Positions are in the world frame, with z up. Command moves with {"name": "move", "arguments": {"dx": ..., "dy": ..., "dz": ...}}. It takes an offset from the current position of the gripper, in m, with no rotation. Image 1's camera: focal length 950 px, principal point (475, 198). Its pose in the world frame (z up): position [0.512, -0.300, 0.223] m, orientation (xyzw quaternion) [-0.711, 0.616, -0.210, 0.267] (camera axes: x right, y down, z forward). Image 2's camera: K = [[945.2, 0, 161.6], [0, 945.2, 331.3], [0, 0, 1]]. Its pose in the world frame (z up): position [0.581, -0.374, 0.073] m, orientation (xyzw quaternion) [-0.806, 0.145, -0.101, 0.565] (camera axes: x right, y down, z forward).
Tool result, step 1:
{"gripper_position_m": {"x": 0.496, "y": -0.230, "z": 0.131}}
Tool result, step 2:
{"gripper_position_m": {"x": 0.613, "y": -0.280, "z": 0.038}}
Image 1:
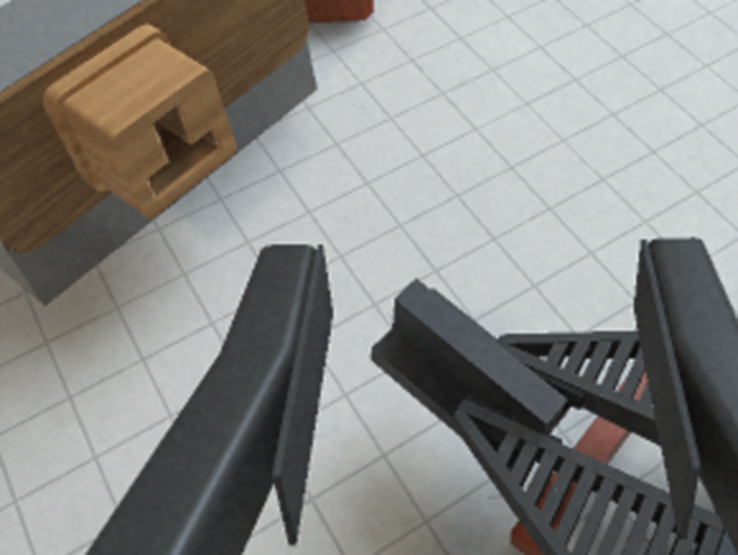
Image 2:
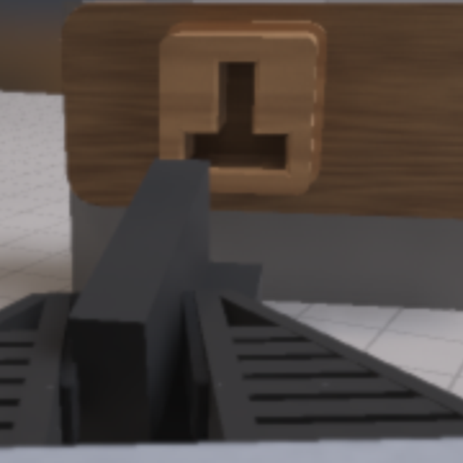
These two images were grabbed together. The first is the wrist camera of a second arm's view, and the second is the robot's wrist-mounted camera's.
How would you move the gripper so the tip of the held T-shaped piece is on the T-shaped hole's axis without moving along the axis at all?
{"name": "move", "arguments": {"dx": 0.000, "dy": 0.000, "dz": 0.006}}
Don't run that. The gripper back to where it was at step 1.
{"name": "move", "arguments": {"dx": -0.117, "dy": 0.050, "dz": 0.093}}
